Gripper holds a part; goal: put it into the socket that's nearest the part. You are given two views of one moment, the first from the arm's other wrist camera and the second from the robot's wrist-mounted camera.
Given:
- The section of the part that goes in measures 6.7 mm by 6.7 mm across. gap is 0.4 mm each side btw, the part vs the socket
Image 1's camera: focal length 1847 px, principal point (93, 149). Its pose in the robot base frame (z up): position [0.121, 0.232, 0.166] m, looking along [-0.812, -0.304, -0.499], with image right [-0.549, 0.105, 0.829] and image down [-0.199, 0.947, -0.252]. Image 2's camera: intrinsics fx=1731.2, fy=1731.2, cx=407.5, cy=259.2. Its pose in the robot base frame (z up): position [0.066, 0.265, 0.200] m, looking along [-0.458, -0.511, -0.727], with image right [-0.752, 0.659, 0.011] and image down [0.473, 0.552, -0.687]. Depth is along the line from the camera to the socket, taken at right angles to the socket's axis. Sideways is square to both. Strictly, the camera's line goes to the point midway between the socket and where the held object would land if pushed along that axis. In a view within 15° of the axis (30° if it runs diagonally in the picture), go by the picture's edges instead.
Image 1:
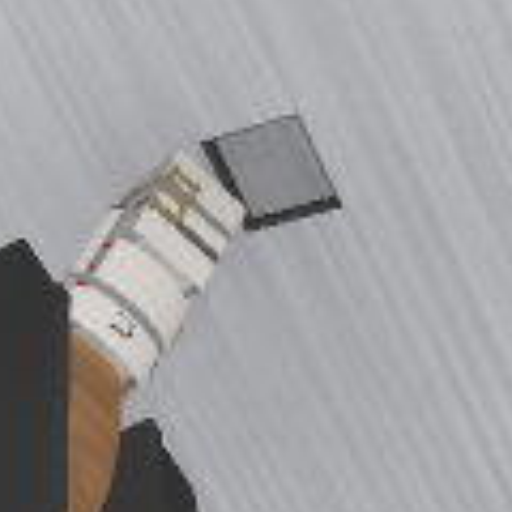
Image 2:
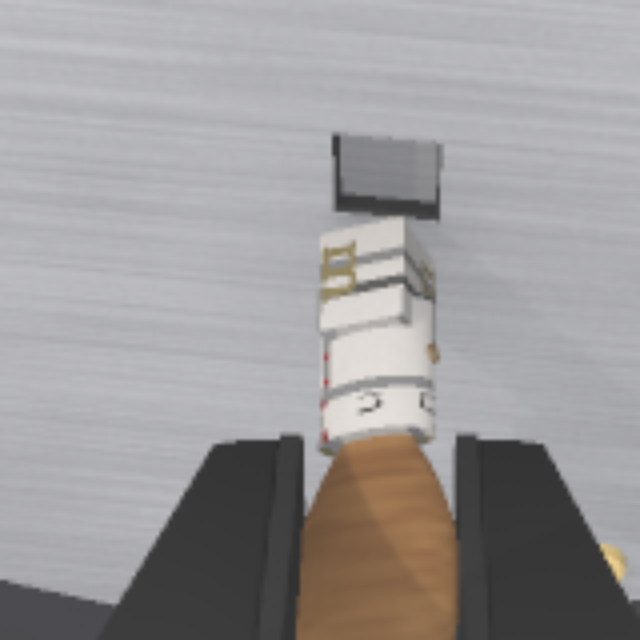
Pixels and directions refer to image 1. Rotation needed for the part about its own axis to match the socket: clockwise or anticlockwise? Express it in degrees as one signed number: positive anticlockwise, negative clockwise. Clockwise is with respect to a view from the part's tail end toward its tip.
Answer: -21
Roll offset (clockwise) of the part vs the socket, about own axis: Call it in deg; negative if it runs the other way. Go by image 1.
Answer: -21
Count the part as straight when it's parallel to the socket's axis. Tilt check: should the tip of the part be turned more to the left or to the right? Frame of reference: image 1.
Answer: left
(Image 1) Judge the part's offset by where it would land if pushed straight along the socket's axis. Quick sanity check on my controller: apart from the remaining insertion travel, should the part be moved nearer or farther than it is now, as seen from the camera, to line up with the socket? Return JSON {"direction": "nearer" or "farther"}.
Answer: {"direction": "nearer"}
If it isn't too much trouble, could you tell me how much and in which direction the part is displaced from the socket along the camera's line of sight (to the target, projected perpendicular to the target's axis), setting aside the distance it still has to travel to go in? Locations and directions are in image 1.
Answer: 4.6 mm away from the camera
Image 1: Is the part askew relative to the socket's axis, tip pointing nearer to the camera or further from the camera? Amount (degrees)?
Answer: Nearer, 13°
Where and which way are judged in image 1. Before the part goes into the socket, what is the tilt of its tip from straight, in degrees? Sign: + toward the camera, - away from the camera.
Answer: +13°
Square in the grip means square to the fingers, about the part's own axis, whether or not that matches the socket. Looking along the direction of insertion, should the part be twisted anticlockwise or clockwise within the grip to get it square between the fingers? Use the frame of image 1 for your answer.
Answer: clockwise
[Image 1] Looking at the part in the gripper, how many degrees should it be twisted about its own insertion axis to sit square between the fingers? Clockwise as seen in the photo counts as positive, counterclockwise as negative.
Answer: 21°
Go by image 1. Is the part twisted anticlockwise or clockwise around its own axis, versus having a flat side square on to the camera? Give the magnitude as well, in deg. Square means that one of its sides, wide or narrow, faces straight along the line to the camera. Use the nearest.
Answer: Clockwise, 15°
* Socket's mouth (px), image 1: (271, 174)
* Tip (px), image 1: (188, 196)
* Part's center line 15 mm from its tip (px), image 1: (101, 336)
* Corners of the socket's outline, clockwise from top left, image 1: (204, 144), (295, 117), (338, 205), (247, 229)
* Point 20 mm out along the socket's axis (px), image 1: (189, 330)
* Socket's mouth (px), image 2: (386, 178)
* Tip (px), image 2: (378, 246)
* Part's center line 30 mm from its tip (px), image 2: (374, 616)
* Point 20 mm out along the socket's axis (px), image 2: (349, 384)
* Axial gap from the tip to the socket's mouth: 1.0 mm
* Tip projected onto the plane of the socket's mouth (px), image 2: (380, 237)
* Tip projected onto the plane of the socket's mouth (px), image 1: (192, 190)
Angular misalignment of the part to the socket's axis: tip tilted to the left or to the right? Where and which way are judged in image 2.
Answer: Left
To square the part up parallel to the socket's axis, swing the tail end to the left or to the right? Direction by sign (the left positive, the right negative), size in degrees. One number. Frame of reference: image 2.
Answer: +8
